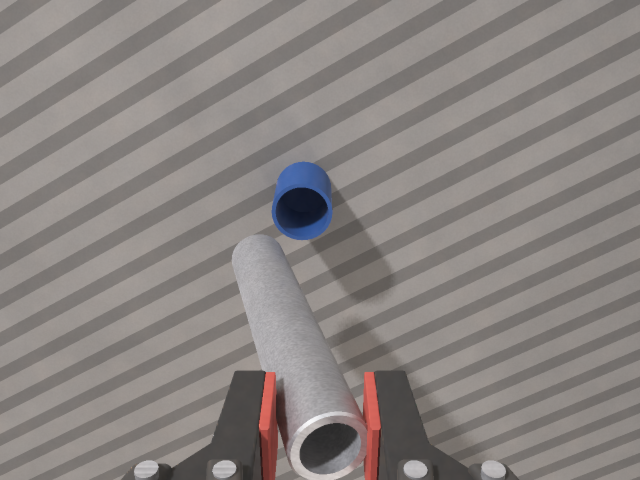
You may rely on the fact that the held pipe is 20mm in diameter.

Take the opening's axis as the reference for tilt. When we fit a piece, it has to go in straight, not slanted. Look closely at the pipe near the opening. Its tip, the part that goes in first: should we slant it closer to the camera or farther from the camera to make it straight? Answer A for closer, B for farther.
A

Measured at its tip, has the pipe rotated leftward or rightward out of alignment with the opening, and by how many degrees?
Leftward, 13.8°

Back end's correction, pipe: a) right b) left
b

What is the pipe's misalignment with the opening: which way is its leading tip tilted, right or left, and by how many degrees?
Left, 13.8 degrees

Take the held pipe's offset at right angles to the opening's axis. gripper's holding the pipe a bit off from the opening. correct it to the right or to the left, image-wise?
to the right

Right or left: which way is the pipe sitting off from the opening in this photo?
left

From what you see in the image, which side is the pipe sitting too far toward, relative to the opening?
The left

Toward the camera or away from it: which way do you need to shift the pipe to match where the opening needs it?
Toward
